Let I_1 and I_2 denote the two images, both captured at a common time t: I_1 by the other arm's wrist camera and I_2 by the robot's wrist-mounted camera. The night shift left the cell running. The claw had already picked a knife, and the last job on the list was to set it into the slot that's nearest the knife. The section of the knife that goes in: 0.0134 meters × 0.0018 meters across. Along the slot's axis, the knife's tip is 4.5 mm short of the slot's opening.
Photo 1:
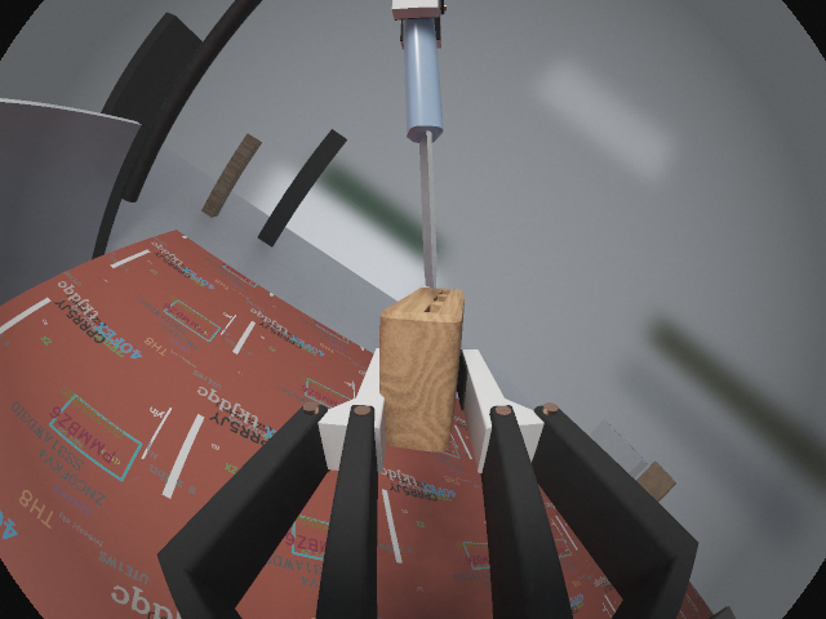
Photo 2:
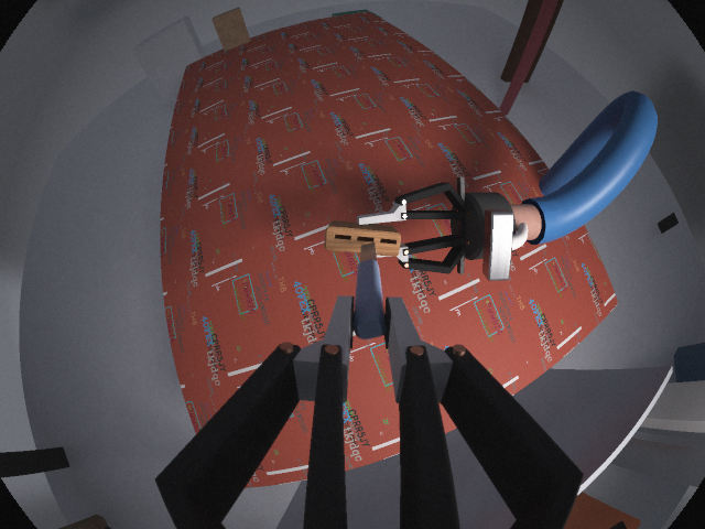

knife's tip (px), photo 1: (430,287)
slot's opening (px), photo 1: (440,298)
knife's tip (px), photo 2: (367,244)
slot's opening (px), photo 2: (365,239)
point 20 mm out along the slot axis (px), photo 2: (366,243)
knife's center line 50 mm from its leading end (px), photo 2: (368,263)
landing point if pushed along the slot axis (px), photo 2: (367,243)
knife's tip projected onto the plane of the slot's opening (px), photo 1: (430,298)

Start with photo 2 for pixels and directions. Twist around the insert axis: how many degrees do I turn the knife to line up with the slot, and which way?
21°, clockwise

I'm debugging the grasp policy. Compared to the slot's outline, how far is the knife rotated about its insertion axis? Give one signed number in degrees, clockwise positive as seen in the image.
-21°

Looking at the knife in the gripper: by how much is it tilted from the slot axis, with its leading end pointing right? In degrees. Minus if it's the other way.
1

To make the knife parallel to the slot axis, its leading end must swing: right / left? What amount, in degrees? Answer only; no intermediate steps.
left, 1°

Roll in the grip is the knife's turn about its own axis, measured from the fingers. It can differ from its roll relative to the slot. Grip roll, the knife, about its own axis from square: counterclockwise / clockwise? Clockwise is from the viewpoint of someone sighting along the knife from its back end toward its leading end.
counterclockwise

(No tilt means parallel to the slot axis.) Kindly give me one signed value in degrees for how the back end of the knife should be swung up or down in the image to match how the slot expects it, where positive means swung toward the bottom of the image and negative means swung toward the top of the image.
-4°

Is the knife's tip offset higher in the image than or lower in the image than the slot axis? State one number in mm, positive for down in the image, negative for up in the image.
3.9

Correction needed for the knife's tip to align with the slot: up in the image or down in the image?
up

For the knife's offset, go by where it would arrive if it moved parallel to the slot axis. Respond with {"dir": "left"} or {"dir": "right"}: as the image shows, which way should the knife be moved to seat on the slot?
{"dir": "left"}

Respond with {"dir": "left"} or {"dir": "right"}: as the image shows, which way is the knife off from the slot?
{"dir": "right"}

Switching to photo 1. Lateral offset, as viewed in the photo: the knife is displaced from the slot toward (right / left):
Left

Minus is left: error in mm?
-3.9 mm

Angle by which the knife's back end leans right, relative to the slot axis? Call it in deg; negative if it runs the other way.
-4

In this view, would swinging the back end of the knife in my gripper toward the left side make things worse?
Yes
